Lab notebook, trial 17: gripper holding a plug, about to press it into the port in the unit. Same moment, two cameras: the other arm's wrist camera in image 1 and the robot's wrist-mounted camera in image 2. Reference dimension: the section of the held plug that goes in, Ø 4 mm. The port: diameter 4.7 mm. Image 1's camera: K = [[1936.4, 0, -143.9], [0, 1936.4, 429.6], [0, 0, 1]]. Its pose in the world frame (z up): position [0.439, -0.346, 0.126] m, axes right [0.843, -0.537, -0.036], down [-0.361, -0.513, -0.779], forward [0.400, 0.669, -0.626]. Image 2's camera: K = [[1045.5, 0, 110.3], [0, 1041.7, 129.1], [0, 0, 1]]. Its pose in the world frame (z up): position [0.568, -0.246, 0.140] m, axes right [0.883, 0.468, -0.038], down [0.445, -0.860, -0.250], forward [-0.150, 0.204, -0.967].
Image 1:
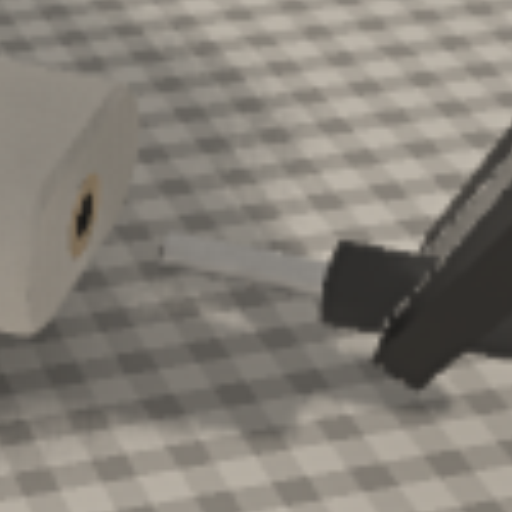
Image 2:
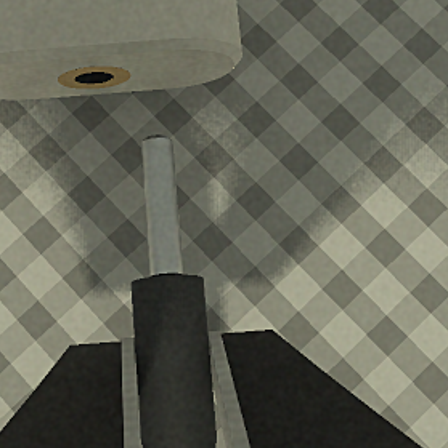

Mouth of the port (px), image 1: x=84, y=215
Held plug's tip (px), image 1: x=162, y=249
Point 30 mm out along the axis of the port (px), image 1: x=380, y=279
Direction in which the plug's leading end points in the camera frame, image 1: [-0.90, -0.22, 0.39]
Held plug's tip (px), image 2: x=156, y=137
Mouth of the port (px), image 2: x=94, y=77
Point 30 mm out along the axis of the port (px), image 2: x=111, y=329
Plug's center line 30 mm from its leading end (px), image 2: x=174, y=382
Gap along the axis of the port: 6.4 mm
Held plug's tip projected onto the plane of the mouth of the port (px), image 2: x=152, y=89
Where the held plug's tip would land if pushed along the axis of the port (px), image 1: x=105, y=236
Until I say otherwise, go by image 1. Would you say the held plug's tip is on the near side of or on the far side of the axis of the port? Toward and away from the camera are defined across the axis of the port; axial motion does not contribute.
Far side
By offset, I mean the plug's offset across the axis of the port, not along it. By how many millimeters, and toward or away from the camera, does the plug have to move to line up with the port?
9.7 mm toward the camera.
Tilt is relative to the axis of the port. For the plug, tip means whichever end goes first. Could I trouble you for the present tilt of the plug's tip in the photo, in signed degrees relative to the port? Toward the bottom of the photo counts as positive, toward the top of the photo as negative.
+1.5°
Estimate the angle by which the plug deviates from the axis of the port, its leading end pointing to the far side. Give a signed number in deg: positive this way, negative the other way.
1.7
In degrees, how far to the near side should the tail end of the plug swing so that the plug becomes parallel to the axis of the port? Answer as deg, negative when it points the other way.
-1.7
